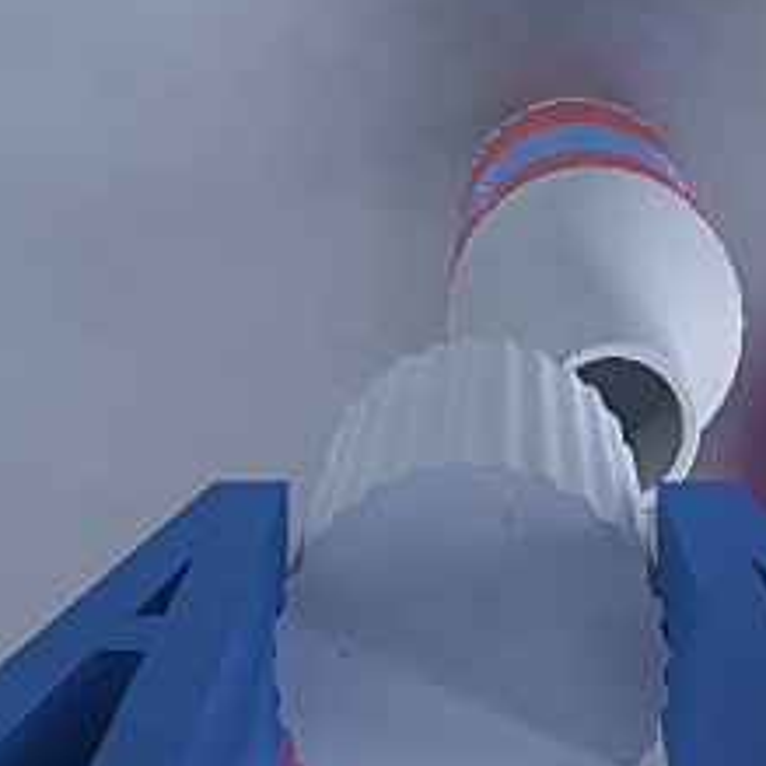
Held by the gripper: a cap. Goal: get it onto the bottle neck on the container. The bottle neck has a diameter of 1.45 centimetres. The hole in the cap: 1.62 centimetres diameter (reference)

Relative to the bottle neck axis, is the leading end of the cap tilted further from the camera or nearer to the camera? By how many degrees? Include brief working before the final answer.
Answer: If it were straight, the cap would be seen about 19° from end-on
It's seen about 19° from end-on
Its back end leans 19 - 19 = 0°
=> 0°
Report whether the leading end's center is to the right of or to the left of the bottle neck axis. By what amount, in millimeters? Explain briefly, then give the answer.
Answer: Leading end at [480, 496], bottle neck at [614, 427]
Gap along the axis ≈ 28.3 mm
Pushed straight on, it lands at [487, 378]
Its miss has a component of 123.7 px to the left
Scale that way ≈ 11.79 px/mm
Offset = 123.7 / 11.79 = 10.5 mm
=> 10.5 mm left
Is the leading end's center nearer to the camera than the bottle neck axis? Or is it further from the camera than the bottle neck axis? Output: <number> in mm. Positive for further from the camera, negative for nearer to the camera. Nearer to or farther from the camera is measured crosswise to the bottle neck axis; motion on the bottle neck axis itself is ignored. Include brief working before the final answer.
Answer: Leading end at [480, 496], bottle neck at [614, 427]
Gap along the axis ≈ 28.3 mm
Pushed straight on, it lands at [487, 378]
Its miss has a component of 56.4 px nearer to the camera
Scale that way ≈ 11.94 px/mm
Offset = 56.4 / 11.94 = 4.7 mm
=> -4.7
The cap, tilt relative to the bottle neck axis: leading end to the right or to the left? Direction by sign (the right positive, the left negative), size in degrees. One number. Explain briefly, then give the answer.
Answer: Leading end at [480, 496]
20 mm back along its center line: [472, 620]
If it were straight, that would be at [472, 620]
The difference has a component of 0.0 px to the left
At about 17.52 px/mm, that's 0.0 / 17.52 = 0.0 mm
Its back end leans asin(0.0 / 20) = 0° that way
=> 0
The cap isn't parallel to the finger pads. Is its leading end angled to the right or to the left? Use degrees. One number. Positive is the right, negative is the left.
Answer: 1
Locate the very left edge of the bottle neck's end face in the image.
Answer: [529, 432]
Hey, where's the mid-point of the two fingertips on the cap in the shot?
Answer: [472, 590]
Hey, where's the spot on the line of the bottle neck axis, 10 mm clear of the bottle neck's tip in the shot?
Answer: [621, 467]
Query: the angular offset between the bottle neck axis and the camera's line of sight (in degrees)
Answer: 17
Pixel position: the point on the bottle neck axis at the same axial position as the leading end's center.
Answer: [637, 557]
